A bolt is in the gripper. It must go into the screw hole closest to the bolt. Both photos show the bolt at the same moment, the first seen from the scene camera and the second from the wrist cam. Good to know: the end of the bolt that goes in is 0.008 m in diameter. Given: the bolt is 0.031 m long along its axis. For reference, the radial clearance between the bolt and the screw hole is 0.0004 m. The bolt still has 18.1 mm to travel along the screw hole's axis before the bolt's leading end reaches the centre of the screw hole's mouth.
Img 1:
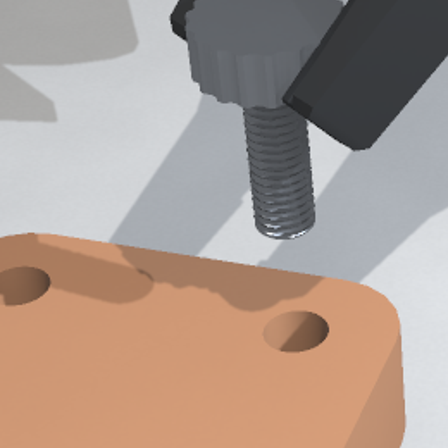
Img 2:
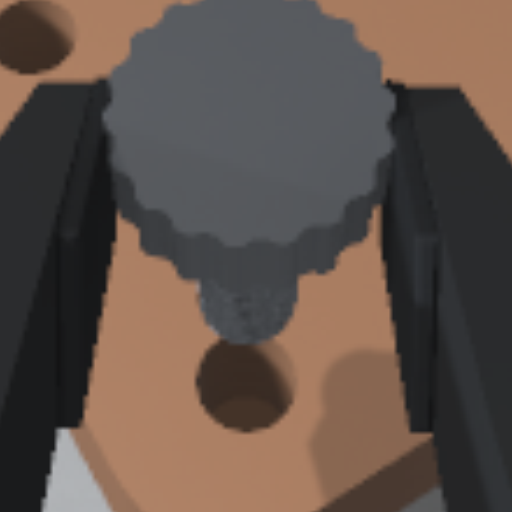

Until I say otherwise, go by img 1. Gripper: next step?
It's lined up and straight, so push it straight in.
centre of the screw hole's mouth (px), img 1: (296, 331)
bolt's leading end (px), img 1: (285, 223)
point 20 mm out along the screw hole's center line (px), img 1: (284, 211)
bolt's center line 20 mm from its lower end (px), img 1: (272, 92)
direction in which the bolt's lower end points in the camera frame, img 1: [0.00, 0.81, 0.58]
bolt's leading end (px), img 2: (247, 298)
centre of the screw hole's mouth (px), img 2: (246, 381)
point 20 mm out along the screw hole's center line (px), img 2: (247, 289)
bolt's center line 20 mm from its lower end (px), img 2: (248, 185)
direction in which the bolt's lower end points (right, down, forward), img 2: [0.00, 0.62, 0.78]
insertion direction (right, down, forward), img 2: [0.00, 0.62, 0.78]
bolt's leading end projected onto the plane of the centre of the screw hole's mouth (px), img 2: (246, 380)
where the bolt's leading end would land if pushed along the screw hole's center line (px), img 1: (295, 331)
